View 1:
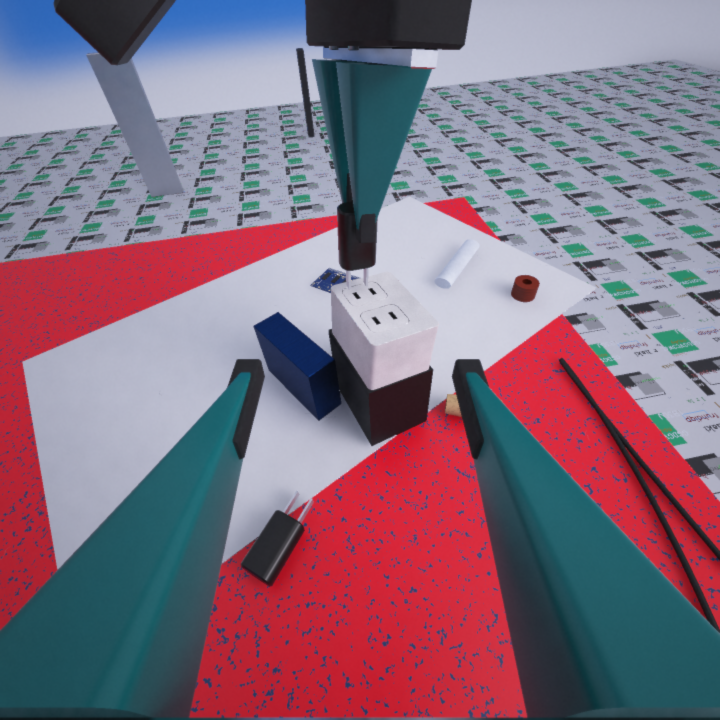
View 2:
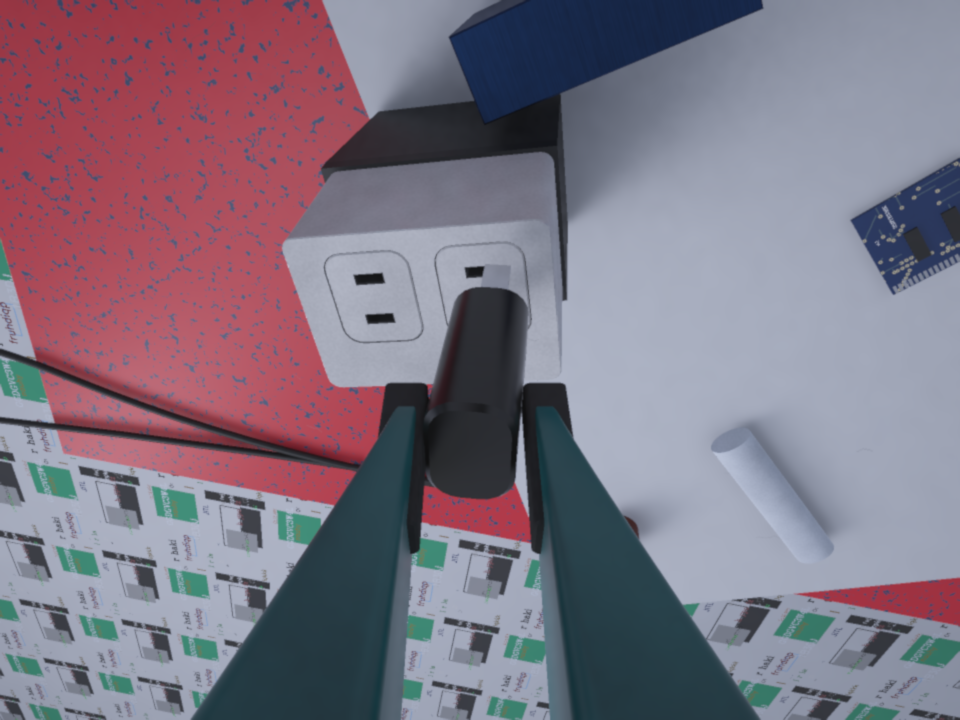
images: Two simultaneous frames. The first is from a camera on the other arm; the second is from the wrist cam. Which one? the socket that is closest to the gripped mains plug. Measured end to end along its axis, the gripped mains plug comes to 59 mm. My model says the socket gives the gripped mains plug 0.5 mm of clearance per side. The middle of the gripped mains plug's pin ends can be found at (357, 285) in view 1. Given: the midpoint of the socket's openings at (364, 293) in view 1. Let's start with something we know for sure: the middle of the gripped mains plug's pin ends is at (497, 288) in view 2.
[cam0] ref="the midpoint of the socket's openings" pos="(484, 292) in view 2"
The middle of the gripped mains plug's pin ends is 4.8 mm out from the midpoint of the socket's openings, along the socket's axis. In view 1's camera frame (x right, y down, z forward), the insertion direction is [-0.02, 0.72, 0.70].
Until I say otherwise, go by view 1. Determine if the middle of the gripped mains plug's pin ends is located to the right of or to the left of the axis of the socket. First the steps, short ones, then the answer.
Tip at (357, 285), socket at (364, 293)
Gap along the axis ≈ 4.8 mm
Pushed straight in, it lands at (357, 291)
Its miss has a component of 7.6 px left
Scale that way ≈ 1.39 px/mm
Offset = 7.6 / 1.39 = 5.5 mm
Final answer: Left

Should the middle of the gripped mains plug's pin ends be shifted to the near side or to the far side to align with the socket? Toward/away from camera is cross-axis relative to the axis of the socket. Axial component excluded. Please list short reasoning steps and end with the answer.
View 1: tip at (357, 285), socket at (364, 293)
View 2: tip at (497, 288), socket at (484, 292)
Let g be the gap along the axis, d the offset away from view 1's camera, and s the offset to the right in view 1
s ≈ -5.5 mm
In view 1 it looks 5.1 mm out along the axis: 0.8 g + 0.59 d + 0.01 s = 5.1
In view 2 it looks 3.1 mm across the axis (right is positive): 0.98 d - 0.19 s = 3.1
Solving: g = 4.9 mm, d = 2.1 mm
Final answer: Near side

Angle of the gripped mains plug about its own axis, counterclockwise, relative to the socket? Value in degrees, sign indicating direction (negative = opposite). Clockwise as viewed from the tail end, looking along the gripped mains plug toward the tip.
-8
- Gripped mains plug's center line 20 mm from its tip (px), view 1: (357, 261)
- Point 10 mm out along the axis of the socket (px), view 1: (365, 281)
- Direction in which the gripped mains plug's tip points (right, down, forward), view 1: [-0.01, 0.71, 0.70]
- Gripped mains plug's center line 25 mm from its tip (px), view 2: (487, 347)
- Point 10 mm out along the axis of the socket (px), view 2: (480, 314)
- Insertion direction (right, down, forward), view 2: [0.11, -0.62, 0.78]
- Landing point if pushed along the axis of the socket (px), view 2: (498, 278)
